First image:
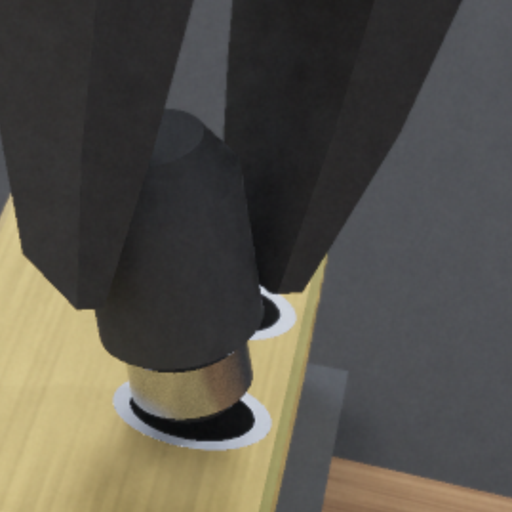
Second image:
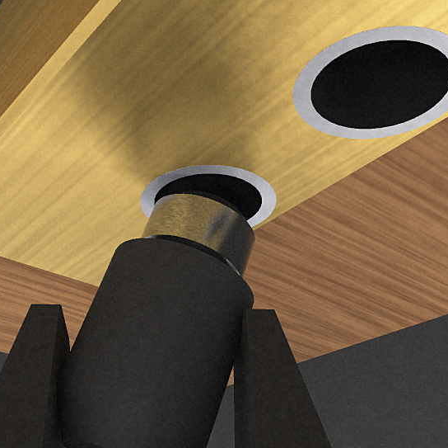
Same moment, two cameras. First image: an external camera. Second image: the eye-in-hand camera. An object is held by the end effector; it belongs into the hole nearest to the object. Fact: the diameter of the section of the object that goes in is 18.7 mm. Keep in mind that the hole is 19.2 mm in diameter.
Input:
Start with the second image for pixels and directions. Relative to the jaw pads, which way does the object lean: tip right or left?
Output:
right
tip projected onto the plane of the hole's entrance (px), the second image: (208, 202)
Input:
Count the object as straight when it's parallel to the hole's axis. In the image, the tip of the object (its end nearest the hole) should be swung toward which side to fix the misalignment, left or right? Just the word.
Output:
left
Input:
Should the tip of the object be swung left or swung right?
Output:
It should be swung left.
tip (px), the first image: (194, 397)
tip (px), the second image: (208, 213)
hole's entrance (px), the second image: (207, 203)
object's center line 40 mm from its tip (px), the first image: (154, 173)
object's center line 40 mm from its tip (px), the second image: (126, 424)
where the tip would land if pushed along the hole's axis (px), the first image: (192, 410)
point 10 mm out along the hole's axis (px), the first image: (202, 352)
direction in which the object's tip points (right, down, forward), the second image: [0.37, -0.80, 0.47]
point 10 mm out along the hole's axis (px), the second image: (208, 252)
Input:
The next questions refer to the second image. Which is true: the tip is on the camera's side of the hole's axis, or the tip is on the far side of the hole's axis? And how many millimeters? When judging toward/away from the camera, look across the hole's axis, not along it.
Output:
camera's side, 0.2 mm
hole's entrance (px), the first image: (192, 411)
